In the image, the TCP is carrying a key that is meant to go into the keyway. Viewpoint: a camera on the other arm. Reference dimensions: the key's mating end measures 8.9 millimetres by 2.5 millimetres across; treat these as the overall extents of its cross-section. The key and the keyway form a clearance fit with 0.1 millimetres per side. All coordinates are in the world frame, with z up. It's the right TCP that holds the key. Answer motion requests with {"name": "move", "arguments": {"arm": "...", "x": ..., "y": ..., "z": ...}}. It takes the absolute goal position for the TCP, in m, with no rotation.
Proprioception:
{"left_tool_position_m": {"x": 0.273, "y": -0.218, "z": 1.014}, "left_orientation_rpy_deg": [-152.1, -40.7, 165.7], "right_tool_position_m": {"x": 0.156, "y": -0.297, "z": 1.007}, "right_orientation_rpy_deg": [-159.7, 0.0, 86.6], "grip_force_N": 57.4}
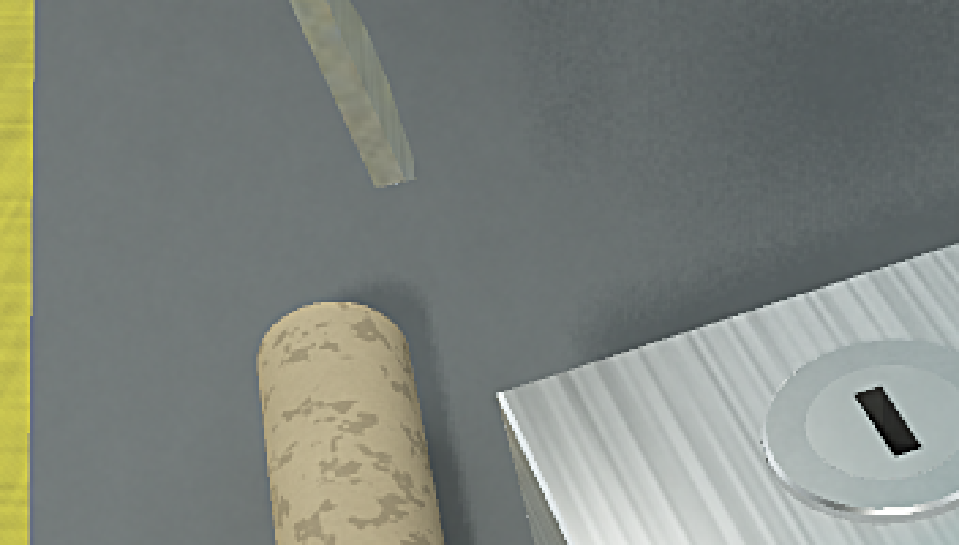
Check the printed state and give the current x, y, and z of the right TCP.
{"x": 0.156, "y": -0.297, "z": 1.007}
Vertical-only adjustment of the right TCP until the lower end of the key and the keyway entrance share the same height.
{"name": "move", "arguments": {"arm": "right", "x": 0.156, "y": -0.297, "z": 0.981}}
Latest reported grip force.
57.4 N
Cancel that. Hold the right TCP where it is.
{"name": "move", "arguments": {"arm": "right", "x": 0.156, "y": -0.297, "z": 1.007}}
